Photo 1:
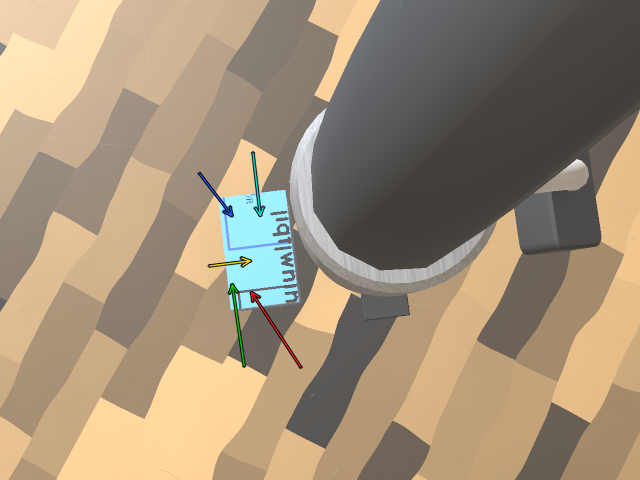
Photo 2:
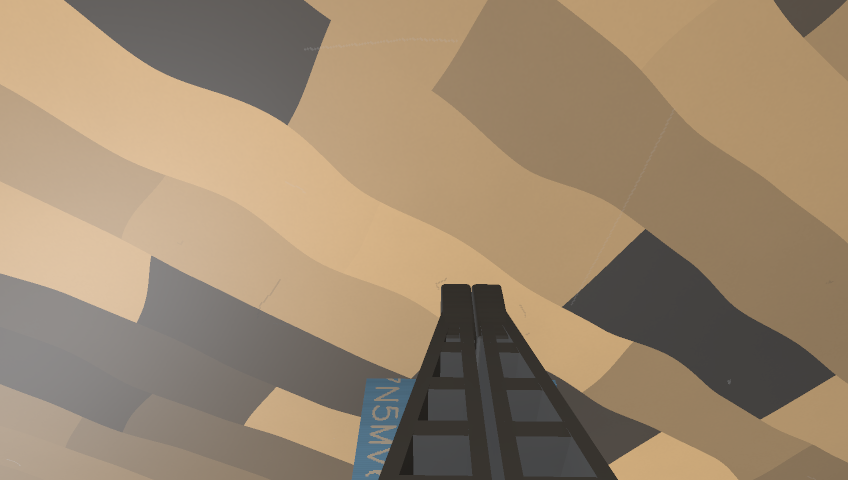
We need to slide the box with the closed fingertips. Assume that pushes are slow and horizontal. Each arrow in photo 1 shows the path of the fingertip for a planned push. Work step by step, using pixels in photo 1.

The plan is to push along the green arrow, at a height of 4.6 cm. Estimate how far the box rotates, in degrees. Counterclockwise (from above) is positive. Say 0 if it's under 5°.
Center of mass: (262, 253)
Path: (244, 366) to (232, 284)
Looking along the push, its line passes 1.8 cm left of the center of mass.
Pushing on the left turns it clockwise.
Answer: -13
